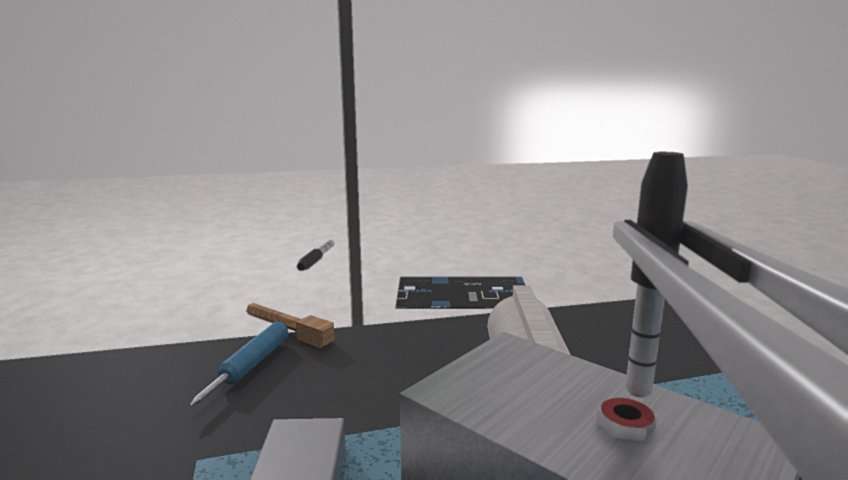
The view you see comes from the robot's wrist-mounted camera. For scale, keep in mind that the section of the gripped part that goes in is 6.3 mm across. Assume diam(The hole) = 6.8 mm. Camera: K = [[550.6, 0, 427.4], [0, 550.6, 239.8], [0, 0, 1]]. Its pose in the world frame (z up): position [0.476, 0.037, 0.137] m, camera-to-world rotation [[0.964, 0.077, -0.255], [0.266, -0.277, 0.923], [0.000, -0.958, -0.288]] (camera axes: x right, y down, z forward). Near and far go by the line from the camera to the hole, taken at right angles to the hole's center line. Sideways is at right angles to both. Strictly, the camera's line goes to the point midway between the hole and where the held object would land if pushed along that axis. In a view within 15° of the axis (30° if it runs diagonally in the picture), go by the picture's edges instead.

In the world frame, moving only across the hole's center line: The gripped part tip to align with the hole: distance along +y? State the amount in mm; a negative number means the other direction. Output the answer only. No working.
-3.5

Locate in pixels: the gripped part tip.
(638, 392)

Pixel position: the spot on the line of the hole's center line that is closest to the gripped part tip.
(629, 398)

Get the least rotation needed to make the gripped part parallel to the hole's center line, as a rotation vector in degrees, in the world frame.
[0, 0, 0]

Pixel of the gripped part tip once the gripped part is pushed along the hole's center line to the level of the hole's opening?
(636, 405)

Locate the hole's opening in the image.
(627, 412)

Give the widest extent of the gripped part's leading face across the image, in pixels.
19 px

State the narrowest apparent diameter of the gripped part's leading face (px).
9 px

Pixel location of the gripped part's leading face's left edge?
(628, 390)

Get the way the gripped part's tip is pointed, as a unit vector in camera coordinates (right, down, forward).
[0.00, 0.96, 0.29]

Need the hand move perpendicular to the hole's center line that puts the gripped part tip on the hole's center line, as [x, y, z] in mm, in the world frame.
[-2.4, -3.5, 0.0]

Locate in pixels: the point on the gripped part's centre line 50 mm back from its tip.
(662, 197)

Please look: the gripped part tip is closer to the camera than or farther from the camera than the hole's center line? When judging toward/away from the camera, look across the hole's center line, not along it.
farther

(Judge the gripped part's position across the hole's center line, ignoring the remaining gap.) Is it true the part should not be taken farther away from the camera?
Yes

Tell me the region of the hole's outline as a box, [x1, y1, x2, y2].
[613, 404, 641, 420]
